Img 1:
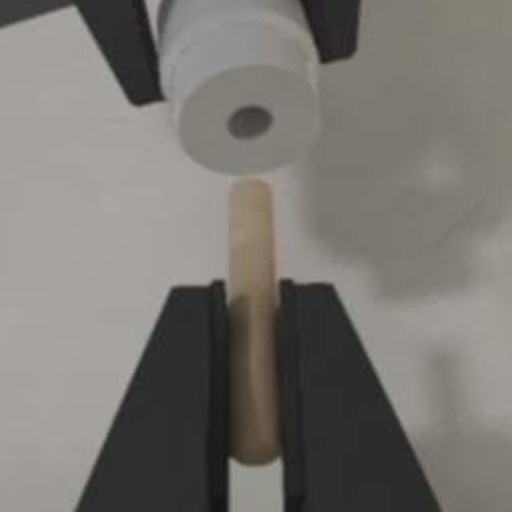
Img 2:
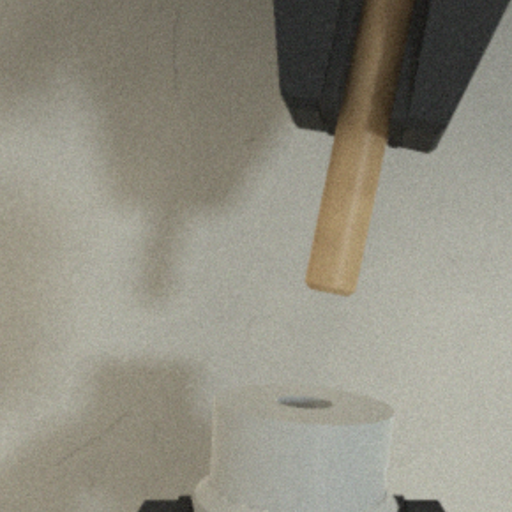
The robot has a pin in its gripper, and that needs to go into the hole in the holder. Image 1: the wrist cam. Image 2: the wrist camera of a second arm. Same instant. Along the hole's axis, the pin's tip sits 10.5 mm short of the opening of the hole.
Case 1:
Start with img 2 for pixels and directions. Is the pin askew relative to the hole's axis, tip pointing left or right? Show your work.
Tip at (328, 292)
20 mm back along its center line: (371, 88)
If it were straight, that would be at (345, 83)
The difference has a component of 25.7 px right
At about 10.99 px/mm, that's 25.7 / 10.99 = 2.3 mm
Its rear end leans asin(2.3 / 20) = 7° that way, so its tip points left
=> Left

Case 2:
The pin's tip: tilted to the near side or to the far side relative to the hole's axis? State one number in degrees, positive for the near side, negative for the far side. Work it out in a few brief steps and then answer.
If it were straight, the pin would be seen about 88° from end-on
It's seen about 89° from end-on
Its rear end leans 89 - 88 = 1° to the far side, so its tip points to the near side
=> 1
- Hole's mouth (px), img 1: (250, 123)
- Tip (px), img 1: (250, 189)
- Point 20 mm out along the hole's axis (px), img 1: (276, 254)
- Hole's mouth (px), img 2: (304, 402)
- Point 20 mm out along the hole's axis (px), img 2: (322, 190)
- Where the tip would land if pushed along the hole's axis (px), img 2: (319, 403)
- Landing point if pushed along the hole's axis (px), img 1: (238, 126)

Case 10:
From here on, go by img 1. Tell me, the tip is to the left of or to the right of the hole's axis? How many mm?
Left, 1.4 mm

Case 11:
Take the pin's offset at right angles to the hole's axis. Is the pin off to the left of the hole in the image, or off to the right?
It's off to the left.

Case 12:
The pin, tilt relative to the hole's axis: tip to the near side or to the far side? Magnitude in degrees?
Near side, 1°

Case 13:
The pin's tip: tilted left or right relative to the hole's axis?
Right

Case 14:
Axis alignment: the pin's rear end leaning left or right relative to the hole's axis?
Left
